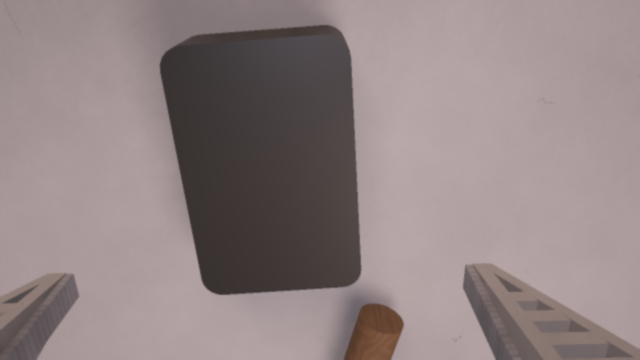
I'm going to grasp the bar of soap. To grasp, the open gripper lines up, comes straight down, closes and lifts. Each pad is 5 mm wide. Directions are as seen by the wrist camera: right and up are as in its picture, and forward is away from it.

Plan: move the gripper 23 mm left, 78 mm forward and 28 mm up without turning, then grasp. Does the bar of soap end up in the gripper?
No
